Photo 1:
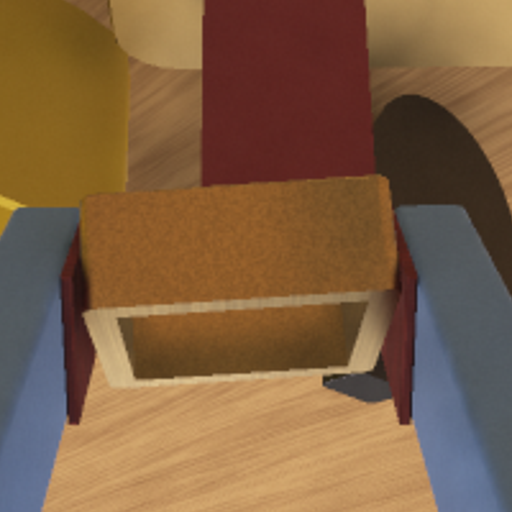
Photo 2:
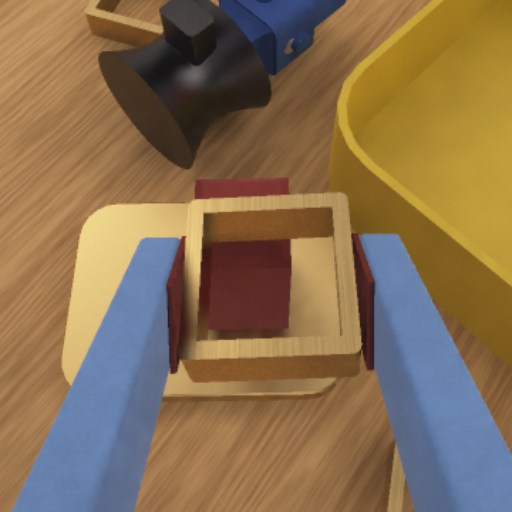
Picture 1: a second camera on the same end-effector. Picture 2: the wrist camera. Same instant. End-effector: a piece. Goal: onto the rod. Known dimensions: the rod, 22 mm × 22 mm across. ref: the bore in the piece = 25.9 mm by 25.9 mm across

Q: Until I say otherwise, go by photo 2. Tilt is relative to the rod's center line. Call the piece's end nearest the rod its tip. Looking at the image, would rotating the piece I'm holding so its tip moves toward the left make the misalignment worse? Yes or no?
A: No

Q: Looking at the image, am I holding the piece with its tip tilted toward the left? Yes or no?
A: No

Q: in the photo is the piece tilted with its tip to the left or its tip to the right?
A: right

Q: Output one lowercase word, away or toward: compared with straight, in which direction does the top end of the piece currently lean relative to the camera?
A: away

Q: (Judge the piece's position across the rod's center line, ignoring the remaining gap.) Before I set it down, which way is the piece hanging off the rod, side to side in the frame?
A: Right

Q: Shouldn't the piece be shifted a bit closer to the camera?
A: No

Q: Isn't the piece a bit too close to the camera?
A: Yes

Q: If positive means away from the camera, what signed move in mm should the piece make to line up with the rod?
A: +20.1 mm
